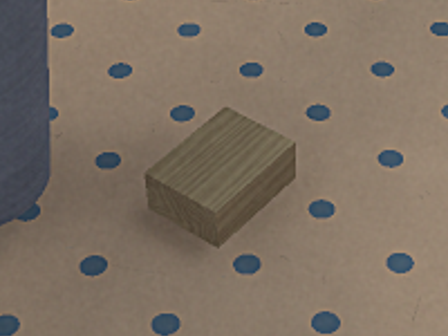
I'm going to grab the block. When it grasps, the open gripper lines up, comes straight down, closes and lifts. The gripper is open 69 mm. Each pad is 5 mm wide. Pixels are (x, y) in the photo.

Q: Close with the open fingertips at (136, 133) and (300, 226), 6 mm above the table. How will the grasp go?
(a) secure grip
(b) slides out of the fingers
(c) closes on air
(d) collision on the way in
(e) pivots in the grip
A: a
